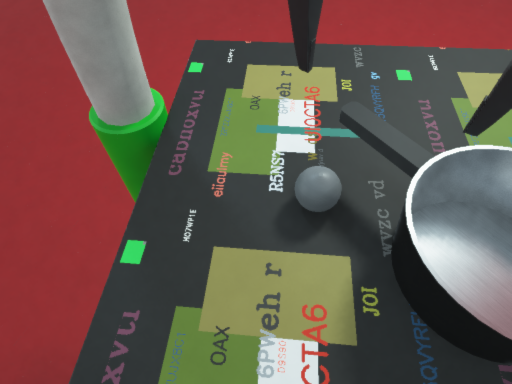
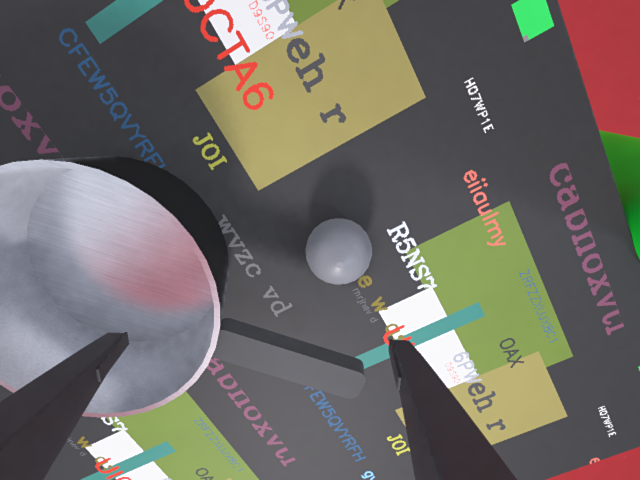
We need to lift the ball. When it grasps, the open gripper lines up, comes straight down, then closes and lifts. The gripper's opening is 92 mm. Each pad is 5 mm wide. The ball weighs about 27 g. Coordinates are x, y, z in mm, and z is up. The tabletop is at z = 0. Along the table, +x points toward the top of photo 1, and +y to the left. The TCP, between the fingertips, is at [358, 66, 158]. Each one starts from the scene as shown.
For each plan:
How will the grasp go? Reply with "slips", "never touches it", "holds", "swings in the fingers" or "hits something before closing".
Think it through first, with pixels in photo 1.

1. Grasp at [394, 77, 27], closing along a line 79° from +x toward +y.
Open fingertips: [274, 178] and [371, 192]
Their height above the table: 27 mm
Way in: clear.
The fingers overlap it by 17 mm from their tips.
Width at the pads: 42 mm
Once gripped, the pads press on it about 10° from head-on.
Weight: about 27 g
Center of mass: [317, 189], 1 mm horizontally from the middle of where it's gripped
The pads can hold that.
Answer: holds

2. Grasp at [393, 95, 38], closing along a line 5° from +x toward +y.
Open fingertips: [296, 144] and [313, 222]
Their height above the table: 38 mm
Way in: clear.
The fingers overlap it by 2 mm from their tips.
They meet a corner or a slope.
That's too steep for friction to hold.
Answer: slips

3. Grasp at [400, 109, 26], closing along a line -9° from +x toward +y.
Open fingertips: [283, 222] and [292, 147]
Their height above the table: 26 mm
Way in: clear.
Between the pads: nothing. They close 5 mm to the side of it.
Answer: never touches it
